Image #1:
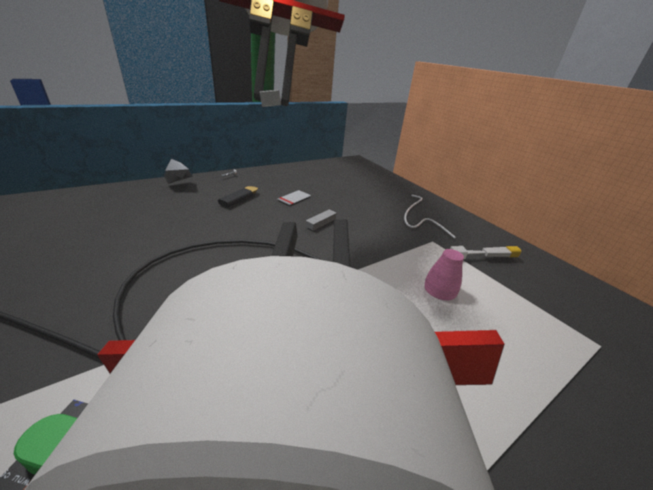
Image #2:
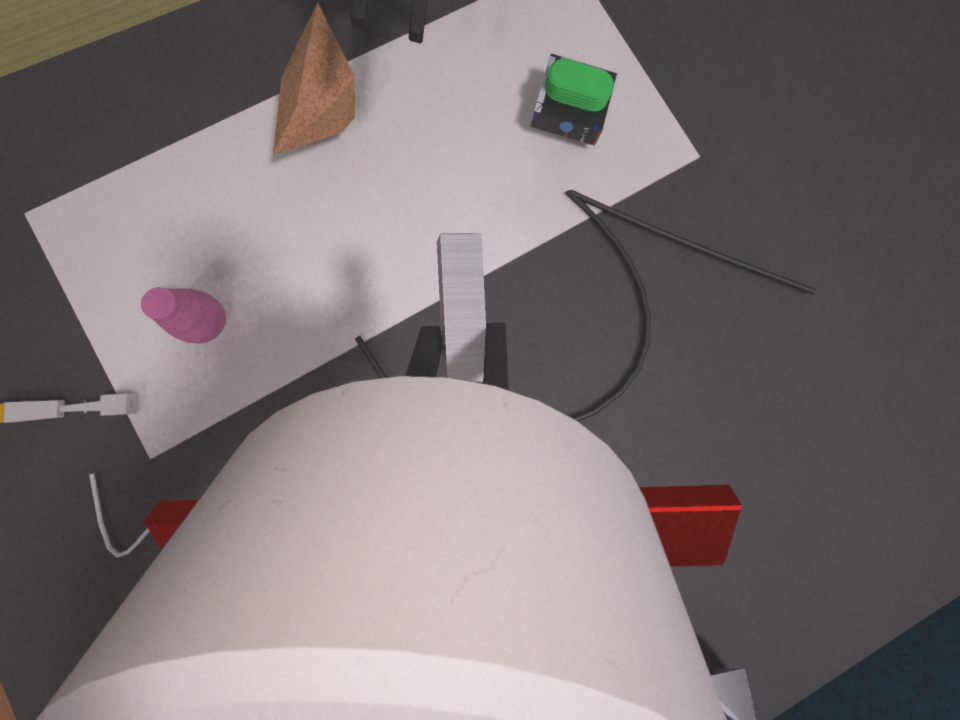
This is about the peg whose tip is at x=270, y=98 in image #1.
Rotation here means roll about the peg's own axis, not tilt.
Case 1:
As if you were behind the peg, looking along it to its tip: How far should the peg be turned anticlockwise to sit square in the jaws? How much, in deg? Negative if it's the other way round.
16
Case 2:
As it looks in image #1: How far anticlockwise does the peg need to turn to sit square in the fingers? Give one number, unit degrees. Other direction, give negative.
-16
